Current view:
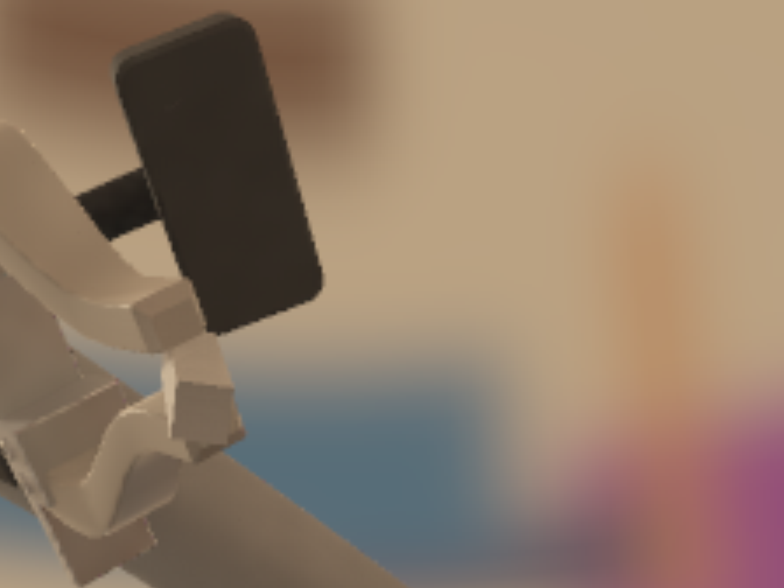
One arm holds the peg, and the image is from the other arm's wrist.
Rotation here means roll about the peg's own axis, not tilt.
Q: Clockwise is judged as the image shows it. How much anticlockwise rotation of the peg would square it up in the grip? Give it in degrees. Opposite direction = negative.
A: +28
